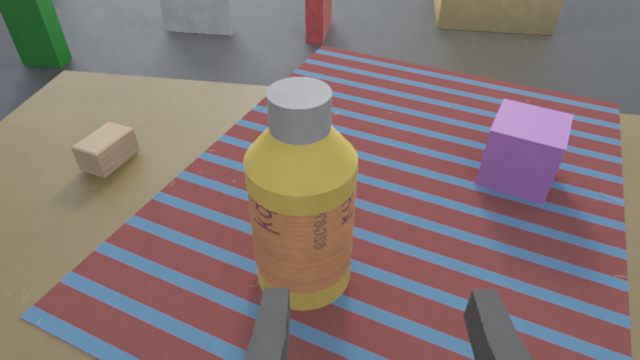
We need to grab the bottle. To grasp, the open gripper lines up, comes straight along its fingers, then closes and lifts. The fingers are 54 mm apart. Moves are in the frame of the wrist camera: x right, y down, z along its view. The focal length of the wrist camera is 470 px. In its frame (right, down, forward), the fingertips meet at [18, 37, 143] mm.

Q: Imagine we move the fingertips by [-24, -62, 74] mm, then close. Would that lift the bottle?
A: Yes.

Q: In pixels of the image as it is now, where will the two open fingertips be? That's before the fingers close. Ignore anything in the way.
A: [248, 125] and [365, 126]

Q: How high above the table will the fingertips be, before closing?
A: 97 mm
